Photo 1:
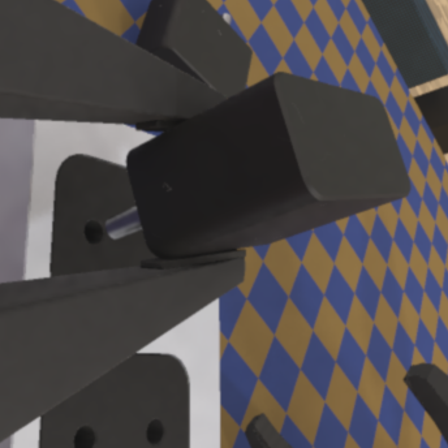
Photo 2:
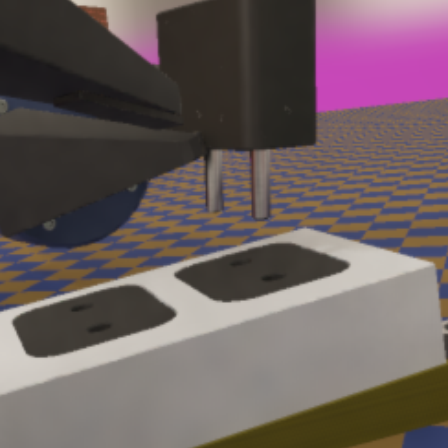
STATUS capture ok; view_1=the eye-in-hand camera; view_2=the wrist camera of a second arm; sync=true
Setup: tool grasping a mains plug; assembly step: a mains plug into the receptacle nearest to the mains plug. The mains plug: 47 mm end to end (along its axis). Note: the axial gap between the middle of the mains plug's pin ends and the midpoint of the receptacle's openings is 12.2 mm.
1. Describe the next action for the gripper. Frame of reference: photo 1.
Swing the mains plug's rear end 9 degrees toward the bottom of the picture and 2 degrees to the near side, pivoting on its tip. Twist it 13 degrees clockwise, as seen from its rear end. Move the mains plug 1.8 mm toward the bottom of the picture and 6.0 mm to the far side. Then guide it straight in.
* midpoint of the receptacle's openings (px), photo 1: (128, 238)
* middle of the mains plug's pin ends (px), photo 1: (147, 226)
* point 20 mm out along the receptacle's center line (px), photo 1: (196, 225)
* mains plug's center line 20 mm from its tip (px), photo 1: (223, 194)
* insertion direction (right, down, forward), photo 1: [-0.77, 0.18, 0.62]
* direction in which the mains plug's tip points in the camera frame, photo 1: [-0.75, 0.33, 0.57]
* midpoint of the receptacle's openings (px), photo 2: (256, 269)
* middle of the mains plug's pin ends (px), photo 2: (237, 215)
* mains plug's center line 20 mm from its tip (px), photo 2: (234, 128)
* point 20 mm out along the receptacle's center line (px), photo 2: (241, 184)
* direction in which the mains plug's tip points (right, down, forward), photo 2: [0.05, 0.97, 0.23]
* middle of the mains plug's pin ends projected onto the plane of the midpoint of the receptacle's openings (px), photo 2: (246, 264)
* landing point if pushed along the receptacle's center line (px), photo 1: (107, 234)
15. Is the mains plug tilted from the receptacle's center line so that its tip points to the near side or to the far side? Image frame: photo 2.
near side
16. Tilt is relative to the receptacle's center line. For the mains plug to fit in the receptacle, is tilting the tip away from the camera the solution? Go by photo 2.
Yes
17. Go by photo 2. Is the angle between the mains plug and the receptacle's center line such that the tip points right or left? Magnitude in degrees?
left, 8 degrees
